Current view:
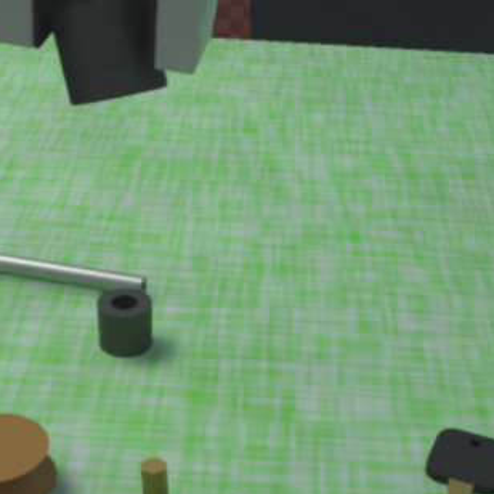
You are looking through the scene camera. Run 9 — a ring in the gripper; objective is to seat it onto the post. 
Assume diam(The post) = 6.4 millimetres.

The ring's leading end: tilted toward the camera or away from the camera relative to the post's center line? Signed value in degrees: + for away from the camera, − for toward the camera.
-14
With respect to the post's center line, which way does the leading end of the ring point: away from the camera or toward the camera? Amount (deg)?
Toward, 14 degrees
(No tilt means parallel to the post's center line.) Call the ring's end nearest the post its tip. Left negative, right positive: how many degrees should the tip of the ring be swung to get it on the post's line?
-9°
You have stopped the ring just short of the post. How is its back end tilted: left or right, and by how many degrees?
Left, 9°
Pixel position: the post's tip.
(153, 465)
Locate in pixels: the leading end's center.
(119, 96)
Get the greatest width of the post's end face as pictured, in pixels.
26 px
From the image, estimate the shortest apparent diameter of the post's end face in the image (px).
15 px
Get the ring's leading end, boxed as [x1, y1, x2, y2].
[71, 86, 168, 106]
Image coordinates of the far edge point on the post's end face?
(153, 457)
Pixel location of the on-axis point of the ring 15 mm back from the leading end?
(102, 19)
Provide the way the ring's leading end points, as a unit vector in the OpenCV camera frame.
[0.19, 0.93, 0.32]
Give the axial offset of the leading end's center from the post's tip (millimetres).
91 mm
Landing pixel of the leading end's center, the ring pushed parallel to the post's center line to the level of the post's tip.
(147, 462)
